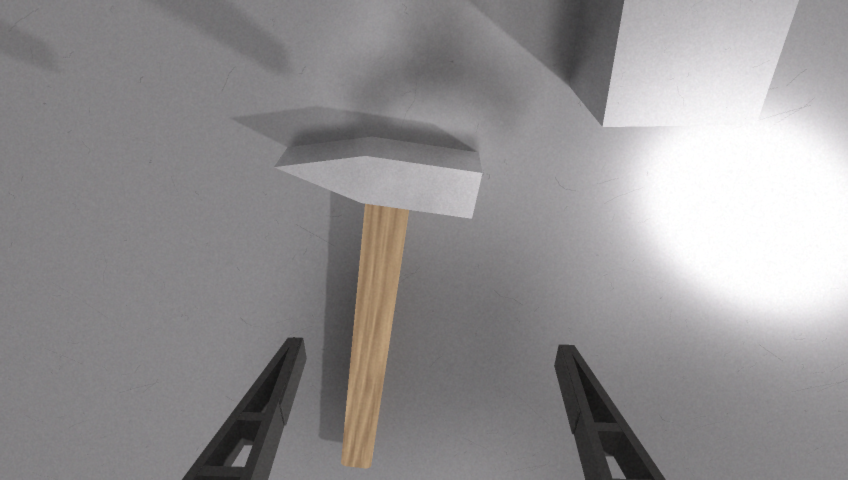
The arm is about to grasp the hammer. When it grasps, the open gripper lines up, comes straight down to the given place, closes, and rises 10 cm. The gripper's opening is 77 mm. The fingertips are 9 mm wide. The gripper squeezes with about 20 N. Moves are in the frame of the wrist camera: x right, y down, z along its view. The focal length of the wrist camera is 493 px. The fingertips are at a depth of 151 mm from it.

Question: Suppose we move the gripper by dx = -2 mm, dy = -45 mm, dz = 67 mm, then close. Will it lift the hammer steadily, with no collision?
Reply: No.

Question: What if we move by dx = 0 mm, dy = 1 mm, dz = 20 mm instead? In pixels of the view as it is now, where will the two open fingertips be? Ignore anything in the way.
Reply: (319, 337) and (540, 343)

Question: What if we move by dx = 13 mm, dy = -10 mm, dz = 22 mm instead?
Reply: (356, 307) and (576, 312)

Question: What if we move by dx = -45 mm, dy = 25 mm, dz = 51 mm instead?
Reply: (225, 380) and (412, 385)

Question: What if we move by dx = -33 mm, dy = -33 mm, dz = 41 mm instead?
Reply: (246, 242) and (443, 246)

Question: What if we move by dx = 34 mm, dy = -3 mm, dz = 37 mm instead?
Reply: (418, 320) and (620, 325)

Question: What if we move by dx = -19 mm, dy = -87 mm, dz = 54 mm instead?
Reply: (289, 110) and (474, 114)

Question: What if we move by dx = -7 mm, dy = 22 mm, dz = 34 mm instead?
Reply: (309, 385) and (513, 391)

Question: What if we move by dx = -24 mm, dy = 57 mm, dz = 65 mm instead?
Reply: (285, 444) and (461, 450)
